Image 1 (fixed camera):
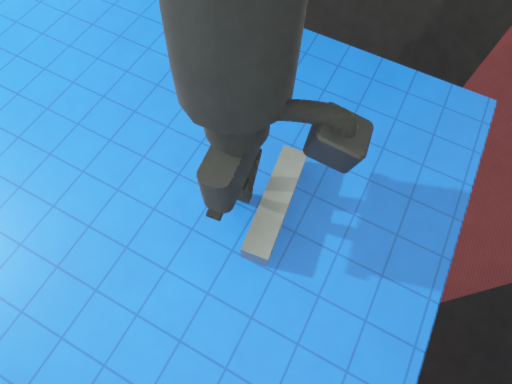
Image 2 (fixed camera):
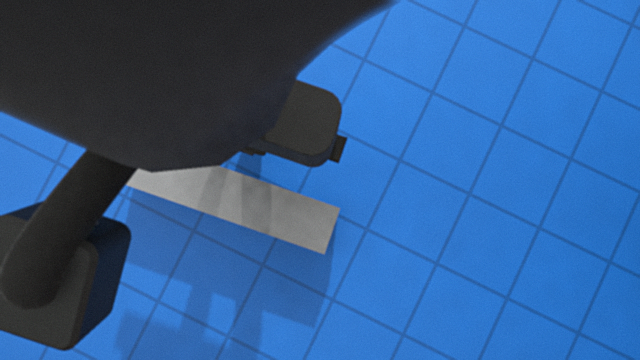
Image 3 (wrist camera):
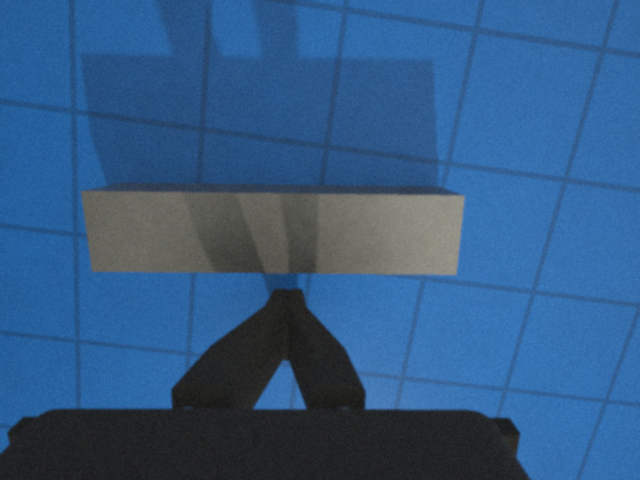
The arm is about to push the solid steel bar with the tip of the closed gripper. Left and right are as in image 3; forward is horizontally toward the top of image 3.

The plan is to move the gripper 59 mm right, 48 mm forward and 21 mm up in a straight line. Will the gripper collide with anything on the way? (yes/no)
yes
